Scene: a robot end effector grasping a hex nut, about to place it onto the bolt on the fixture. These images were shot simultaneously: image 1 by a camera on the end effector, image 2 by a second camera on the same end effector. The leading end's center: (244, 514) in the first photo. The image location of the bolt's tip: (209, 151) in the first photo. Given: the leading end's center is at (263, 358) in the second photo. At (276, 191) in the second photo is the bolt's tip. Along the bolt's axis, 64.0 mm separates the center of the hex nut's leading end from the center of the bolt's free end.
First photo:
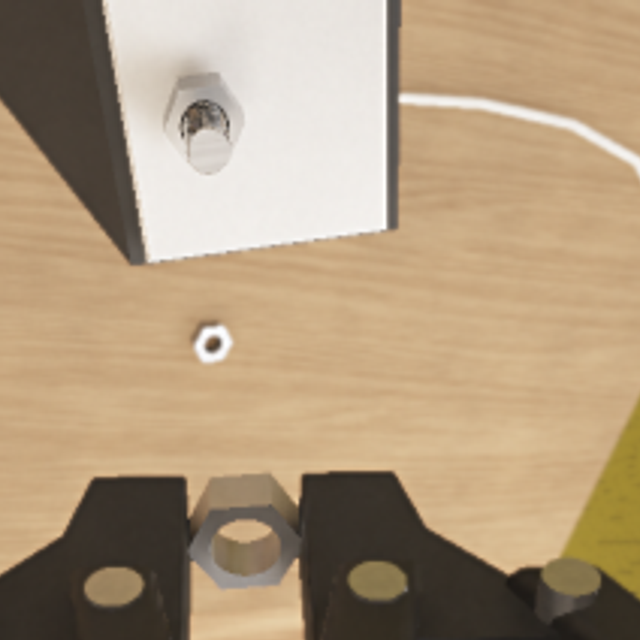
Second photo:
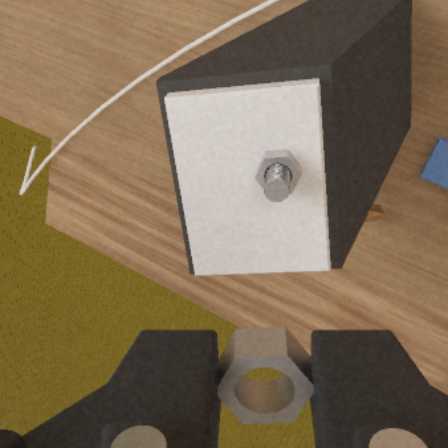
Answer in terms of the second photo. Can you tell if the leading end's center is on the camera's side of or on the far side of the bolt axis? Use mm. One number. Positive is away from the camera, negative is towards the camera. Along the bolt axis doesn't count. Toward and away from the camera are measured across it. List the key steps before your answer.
The second photo: leading end at (263, 358), bolt at (276, 191)
The first photo: leading end at (244, 514), bolt at (209, 151)
Let g be the gap along the axis, d the offset away from the second photo's camera, and s the offset to the right in the second photo
s ≈ 0.6 mm
In the second photo it looks 19.6 mm out along the axis: 0.43 g + 0.9 d = 19.6
In the first photo it looks 30.7 mm out along the axis: 0.36 g - 0.91 d - 0.21 s = 30.7
Solving: g = 63.7 mm, d = -8.7 mm
Answer: -8.7
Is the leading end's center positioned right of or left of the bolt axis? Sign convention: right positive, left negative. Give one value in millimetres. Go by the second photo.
0.6
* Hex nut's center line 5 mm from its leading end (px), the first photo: (245, 548)
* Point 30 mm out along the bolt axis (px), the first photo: (227, 261)
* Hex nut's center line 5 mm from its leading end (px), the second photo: (264, 390)
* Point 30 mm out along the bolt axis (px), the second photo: (269, 263)
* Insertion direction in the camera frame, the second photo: [0.14, -0.42, 0.89]
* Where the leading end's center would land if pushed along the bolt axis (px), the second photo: (282, 156)
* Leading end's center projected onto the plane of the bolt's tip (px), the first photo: (201, 218)
